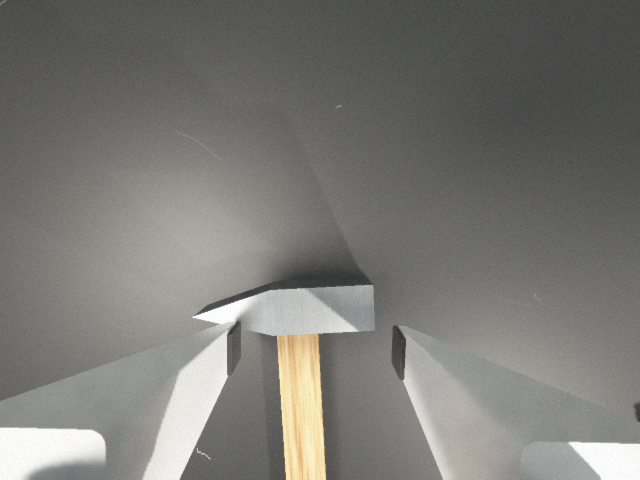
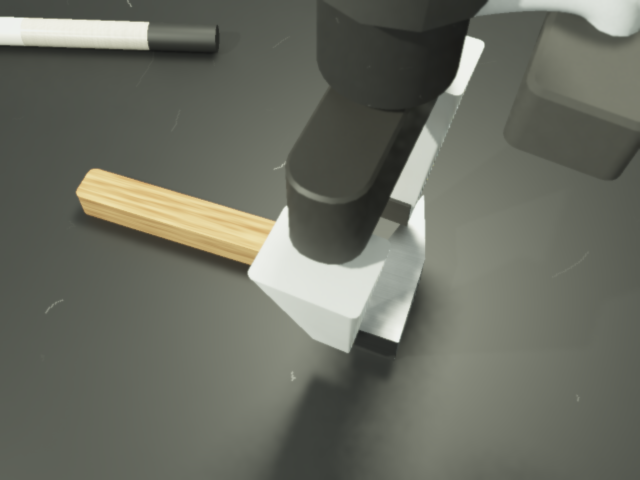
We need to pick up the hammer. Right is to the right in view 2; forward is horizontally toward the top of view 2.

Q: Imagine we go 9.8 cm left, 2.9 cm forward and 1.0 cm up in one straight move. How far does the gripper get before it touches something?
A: All the way
